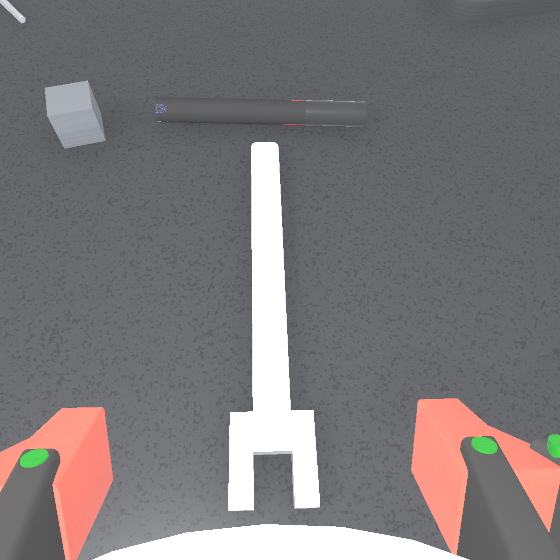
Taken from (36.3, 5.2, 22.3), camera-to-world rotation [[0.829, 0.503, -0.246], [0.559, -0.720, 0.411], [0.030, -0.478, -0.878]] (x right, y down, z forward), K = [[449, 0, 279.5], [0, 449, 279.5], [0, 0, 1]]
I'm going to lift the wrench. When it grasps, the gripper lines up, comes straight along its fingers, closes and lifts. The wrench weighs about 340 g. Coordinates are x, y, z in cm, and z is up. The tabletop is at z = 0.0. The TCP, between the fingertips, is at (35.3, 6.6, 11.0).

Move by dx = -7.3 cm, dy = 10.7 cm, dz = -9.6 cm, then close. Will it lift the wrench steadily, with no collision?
Yes

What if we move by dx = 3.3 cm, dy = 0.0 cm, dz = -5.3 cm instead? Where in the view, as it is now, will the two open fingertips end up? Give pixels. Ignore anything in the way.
(235, 532) and (458, 524)

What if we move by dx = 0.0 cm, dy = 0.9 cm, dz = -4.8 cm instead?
(172, 443) and (385, 437)

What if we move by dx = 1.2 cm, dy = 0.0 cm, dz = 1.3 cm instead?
(131, 469) and (482, 458)
